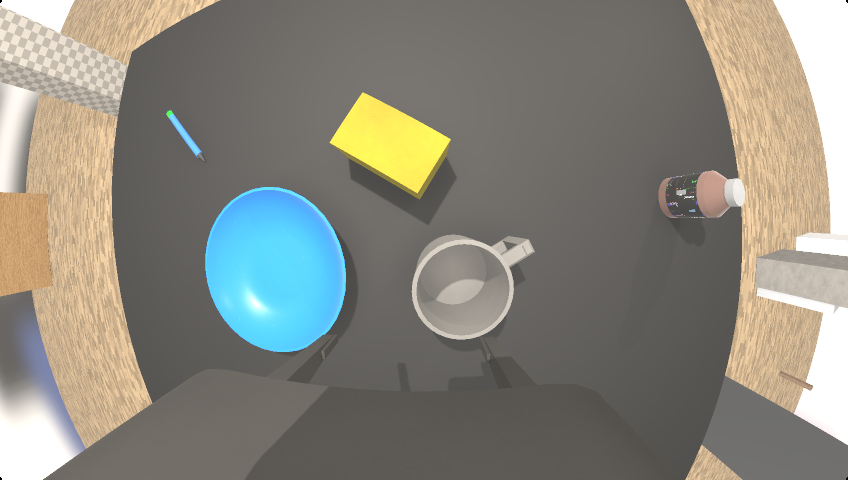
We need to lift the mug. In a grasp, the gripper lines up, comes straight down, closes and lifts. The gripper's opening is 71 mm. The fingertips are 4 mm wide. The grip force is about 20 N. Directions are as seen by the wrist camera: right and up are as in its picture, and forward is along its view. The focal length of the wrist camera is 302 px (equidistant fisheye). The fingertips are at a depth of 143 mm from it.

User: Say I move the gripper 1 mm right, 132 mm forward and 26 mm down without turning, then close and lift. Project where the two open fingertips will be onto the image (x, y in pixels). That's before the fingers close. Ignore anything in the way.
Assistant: (378, 320) and (454, 321)

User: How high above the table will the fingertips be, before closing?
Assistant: 49 mm

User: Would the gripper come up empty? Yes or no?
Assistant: Yes

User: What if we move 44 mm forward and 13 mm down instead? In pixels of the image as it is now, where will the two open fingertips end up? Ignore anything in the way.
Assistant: (357, 336) and (466, 338)

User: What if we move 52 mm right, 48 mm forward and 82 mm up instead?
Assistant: (436, 189) and (541, 191)
